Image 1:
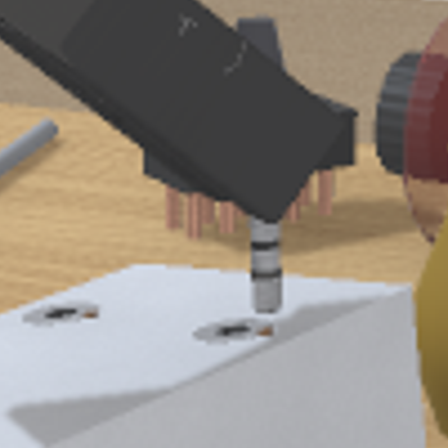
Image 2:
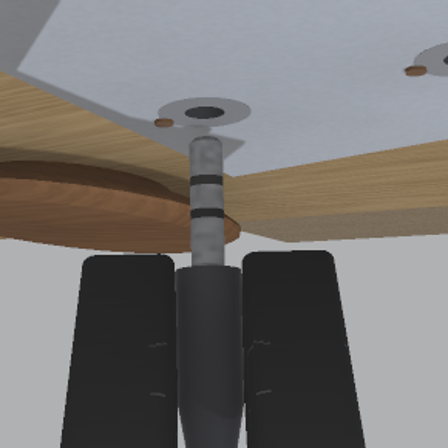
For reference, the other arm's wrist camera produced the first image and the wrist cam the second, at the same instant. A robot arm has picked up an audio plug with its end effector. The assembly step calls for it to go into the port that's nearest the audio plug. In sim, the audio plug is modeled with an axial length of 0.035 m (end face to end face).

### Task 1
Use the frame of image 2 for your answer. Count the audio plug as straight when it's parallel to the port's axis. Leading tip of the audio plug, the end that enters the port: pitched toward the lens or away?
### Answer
Toward the lens
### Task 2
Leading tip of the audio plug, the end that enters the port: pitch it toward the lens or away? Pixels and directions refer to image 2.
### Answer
Away
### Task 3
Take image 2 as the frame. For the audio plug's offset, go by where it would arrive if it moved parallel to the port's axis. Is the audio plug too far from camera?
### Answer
Yes
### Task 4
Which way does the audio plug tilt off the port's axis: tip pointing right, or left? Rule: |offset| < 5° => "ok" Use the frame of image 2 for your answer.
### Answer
ok
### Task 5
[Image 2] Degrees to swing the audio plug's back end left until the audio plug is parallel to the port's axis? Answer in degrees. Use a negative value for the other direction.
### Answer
0
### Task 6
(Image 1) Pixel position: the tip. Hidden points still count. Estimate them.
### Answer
(268, 311)
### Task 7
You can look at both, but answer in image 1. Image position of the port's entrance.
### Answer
(233, 330)
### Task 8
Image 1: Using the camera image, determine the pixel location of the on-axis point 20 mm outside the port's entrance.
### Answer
(217, 163)
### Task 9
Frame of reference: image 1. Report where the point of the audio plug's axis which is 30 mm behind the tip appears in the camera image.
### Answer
(257, 60)
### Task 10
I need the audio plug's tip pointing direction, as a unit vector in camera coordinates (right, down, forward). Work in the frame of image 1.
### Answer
[0.04, 1.00, 0.04]
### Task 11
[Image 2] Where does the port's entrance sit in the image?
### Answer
(204, 112)
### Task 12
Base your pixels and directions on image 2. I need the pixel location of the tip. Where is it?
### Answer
(205, 138)
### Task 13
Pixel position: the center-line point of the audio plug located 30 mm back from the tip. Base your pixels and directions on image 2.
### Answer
(211, 423)
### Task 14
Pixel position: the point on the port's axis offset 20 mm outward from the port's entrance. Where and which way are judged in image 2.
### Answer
(208, 305)
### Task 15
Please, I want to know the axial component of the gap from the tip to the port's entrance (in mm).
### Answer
1.4 mm
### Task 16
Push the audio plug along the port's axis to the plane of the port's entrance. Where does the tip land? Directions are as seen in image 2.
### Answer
(205, 126)
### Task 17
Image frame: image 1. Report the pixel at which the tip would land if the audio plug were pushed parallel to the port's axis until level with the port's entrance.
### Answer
(269, 322)
